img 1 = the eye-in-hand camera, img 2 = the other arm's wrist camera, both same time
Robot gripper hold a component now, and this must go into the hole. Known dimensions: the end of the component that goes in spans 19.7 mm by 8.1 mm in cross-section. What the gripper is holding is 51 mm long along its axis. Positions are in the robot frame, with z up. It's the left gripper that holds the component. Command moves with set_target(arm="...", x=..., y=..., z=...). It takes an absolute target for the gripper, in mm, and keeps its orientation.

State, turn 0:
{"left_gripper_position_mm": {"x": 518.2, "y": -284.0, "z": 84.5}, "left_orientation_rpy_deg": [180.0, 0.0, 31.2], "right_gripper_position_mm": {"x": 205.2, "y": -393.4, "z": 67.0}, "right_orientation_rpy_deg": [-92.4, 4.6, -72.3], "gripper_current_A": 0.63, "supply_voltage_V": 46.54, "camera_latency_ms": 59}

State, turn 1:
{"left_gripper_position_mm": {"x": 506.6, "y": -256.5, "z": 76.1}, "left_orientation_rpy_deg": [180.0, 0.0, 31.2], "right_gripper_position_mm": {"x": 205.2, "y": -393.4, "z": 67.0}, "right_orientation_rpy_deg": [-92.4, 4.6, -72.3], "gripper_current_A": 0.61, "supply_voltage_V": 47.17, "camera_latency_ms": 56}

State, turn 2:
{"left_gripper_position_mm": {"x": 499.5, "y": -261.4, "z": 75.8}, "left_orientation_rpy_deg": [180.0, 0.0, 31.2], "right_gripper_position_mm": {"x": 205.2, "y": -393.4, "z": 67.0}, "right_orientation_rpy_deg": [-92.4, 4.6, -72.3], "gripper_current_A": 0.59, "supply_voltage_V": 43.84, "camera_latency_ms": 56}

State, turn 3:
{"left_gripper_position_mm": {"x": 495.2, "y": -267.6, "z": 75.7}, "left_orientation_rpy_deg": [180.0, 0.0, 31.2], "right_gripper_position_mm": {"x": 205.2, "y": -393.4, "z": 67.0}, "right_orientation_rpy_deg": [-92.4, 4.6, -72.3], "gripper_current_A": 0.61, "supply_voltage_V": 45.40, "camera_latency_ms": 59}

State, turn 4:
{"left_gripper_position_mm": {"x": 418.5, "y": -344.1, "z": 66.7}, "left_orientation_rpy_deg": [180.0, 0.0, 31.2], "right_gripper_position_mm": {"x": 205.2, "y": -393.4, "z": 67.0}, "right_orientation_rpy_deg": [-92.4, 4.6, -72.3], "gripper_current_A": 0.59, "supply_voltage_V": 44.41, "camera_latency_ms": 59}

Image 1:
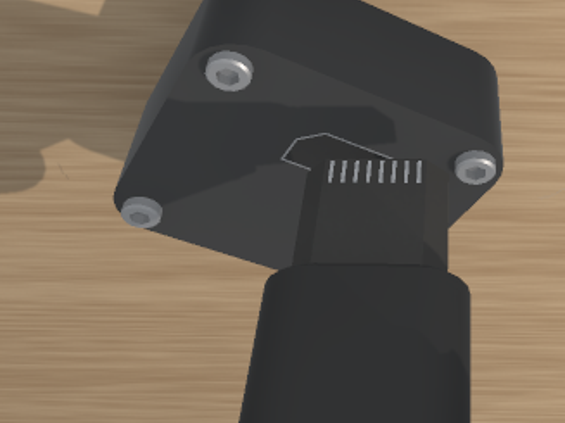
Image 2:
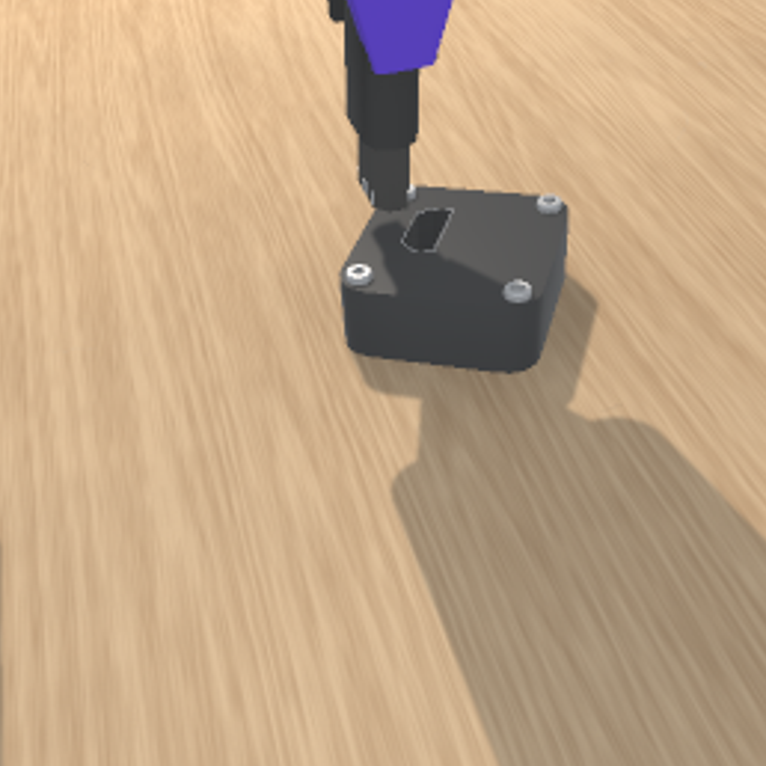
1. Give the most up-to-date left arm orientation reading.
[180.0, 0.0, 31.2]

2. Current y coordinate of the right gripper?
-393.4 mm

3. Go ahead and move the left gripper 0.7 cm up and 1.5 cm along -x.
set_target(arm="left", x=403.5, y=-344.1, z=73.7)

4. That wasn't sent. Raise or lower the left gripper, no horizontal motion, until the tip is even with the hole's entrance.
set_target(arm="left", x=418.5, y=-344.1, z=57.0)

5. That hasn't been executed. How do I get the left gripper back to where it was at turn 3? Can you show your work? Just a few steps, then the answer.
Now at {"x": 418.5, "y": -344.1, "z": 66.7}
Move by {"x": 76.7, "y": 76.5, "z": 9.0}
x: 418.5 + 76.7 = 495.2
y: -344.1 + 76.5 = -267.6
z: 66.7 + 9.0 = 75.7
=> set_target(arm="left", x=495.2, y=-267.6, z=75.7)
